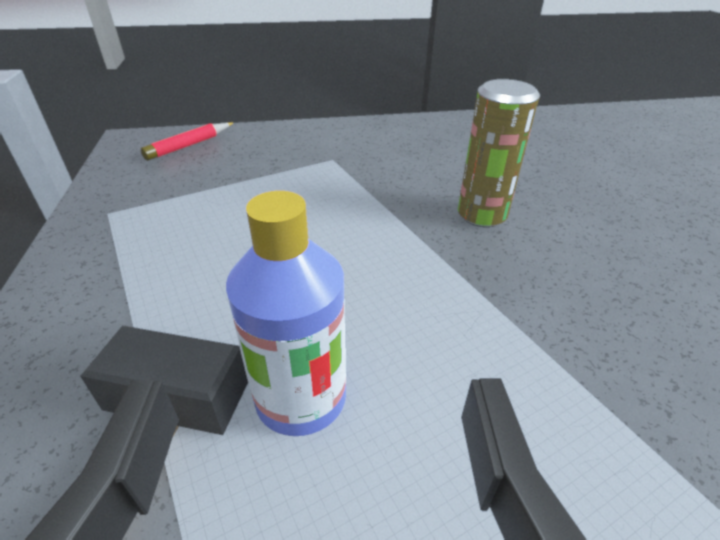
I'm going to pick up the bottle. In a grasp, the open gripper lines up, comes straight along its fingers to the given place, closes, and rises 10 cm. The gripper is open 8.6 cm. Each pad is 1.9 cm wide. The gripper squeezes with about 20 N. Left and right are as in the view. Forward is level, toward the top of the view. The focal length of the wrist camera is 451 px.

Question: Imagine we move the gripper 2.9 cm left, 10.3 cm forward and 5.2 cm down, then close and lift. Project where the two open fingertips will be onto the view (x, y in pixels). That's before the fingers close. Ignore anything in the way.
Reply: [204, 291] and [363, 290]

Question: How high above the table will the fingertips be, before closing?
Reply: 9.9 cm

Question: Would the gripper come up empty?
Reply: No

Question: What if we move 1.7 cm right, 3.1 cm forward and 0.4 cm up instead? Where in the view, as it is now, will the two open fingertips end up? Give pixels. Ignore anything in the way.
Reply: [249, 314] and [501, 313]

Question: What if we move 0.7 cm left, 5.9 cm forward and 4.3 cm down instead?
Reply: [222, 342] and [412, 341]

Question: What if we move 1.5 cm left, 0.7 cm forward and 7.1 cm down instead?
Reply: [186, 485] and [398, 483]
